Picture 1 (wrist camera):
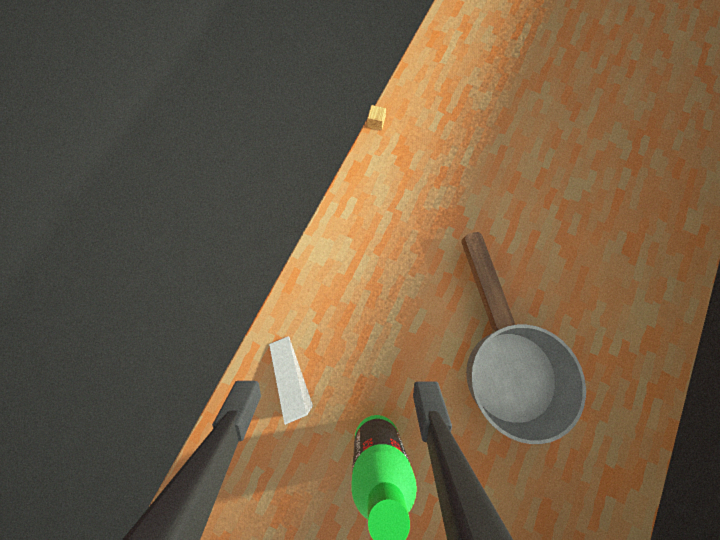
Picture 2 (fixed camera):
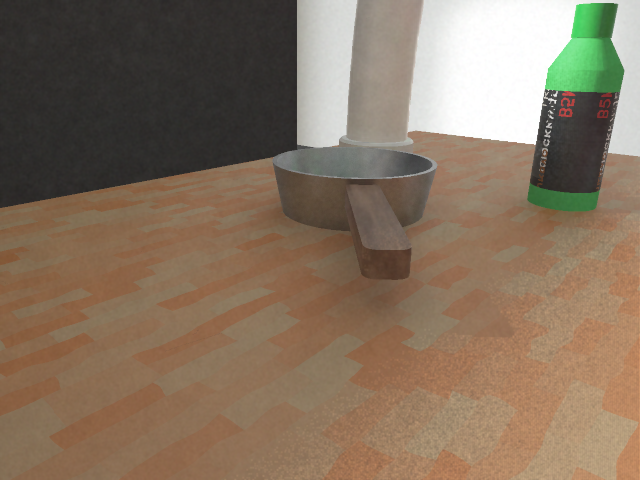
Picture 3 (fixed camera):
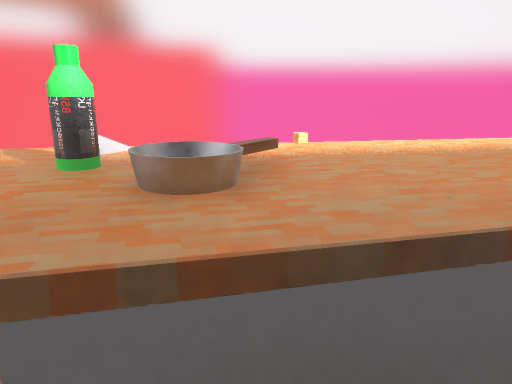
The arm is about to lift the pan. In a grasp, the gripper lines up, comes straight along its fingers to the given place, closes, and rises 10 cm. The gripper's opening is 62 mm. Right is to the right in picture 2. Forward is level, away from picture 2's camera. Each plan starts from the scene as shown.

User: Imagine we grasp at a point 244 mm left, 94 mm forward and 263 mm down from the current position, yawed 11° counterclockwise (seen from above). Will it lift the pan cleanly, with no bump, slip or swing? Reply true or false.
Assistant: false

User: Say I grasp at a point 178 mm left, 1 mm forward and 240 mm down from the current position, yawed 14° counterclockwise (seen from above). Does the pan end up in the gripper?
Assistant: No.
